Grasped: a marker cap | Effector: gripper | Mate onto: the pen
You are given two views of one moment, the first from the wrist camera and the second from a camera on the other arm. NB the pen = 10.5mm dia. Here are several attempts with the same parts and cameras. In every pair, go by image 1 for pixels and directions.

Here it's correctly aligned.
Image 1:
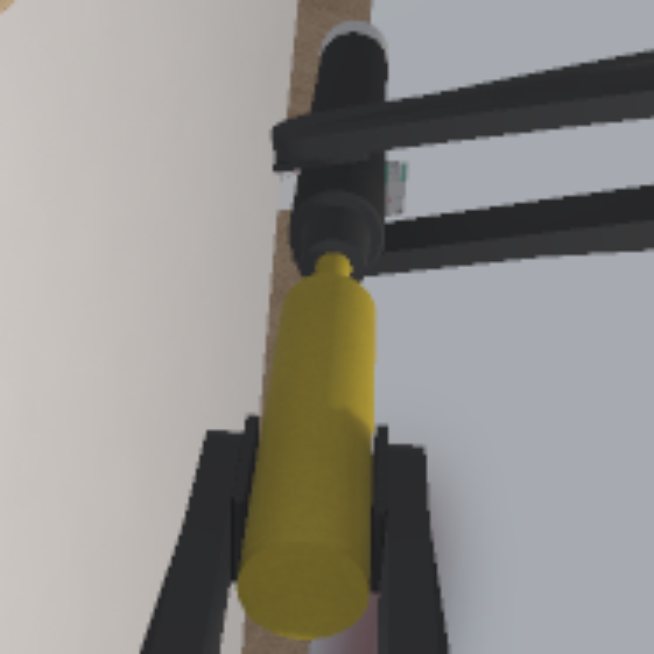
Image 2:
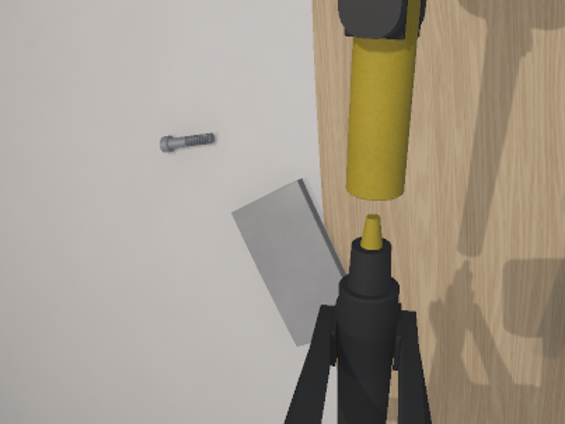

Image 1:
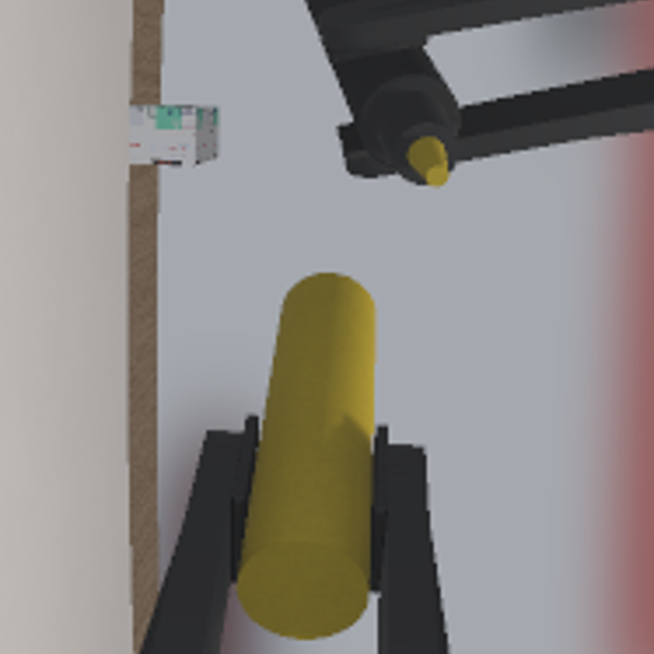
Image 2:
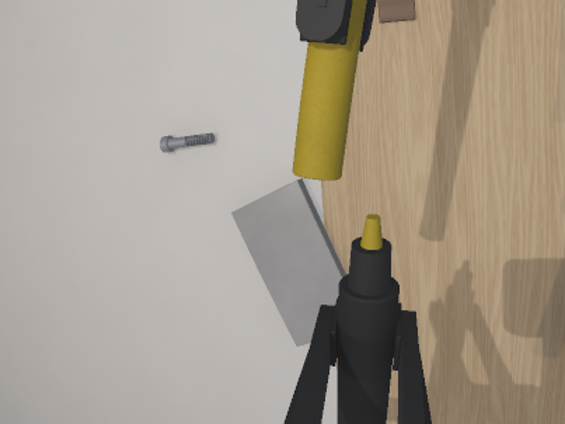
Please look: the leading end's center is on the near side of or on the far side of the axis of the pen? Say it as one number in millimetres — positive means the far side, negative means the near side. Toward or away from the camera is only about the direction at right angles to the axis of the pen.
12.7
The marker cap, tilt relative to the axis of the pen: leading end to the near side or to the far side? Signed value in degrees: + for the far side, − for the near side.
6
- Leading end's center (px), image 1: (328, 314)
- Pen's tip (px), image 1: (437, 176)
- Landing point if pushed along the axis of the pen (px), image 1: (326, 304)
